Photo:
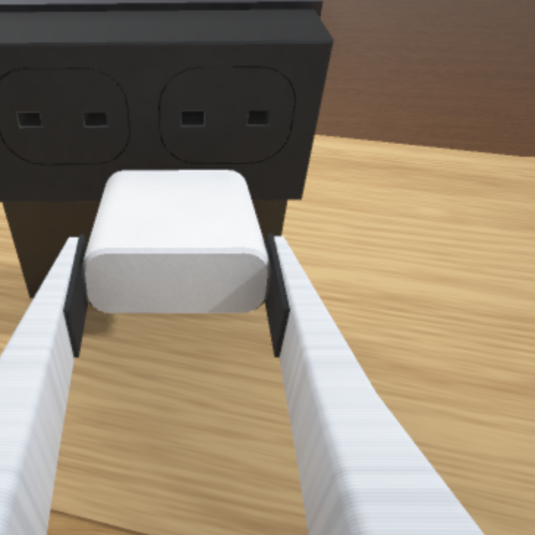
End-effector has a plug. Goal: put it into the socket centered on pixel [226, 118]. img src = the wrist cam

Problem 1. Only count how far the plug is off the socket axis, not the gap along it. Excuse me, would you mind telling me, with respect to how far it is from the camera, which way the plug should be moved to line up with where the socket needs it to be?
Nearer the camera
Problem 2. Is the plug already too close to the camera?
No
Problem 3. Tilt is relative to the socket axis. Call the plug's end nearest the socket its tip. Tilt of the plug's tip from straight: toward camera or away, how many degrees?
Away, 12°
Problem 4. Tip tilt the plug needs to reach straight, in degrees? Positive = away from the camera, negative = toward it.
-12°
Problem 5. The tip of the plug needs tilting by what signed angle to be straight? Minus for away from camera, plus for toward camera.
+12°
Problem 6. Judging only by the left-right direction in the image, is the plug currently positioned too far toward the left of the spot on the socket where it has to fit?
Yes
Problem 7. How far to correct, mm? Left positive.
-18.1 mm
